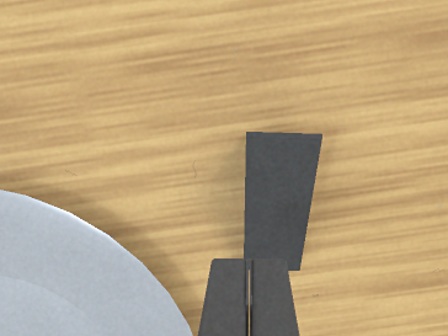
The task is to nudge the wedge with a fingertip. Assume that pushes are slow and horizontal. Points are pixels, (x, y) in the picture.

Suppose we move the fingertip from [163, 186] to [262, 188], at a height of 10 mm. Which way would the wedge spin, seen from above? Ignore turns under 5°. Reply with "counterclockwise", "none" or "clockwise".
none
